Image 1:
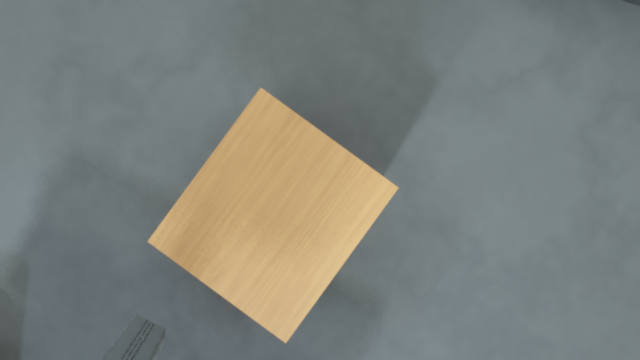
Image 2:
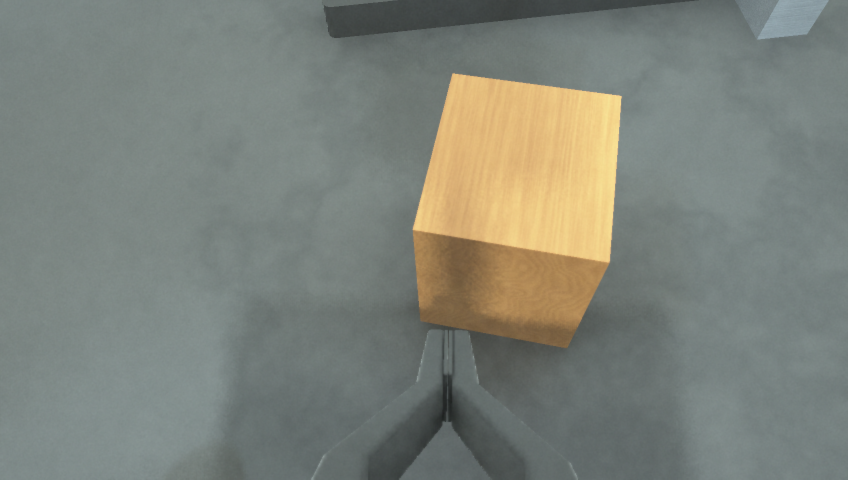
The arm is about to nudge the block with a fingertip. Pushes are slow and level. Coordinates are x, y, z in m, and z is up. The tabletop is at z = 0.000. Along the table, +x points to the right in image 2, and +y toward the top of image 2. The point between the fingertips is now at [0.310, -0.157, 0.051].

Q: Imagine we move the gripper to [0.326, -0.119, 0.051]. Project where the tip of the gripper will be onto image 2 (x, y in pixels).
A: [497, 233]

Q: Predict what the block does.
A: It slides along with almost no turn.

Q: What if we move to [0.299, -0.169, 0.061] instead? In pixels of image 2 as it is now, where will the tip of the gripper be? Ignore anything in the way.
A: [405, 383]

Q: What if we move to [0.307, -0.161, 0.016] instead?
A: [439, 399]

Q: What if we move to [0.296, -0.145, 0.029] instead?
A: [401, 338]
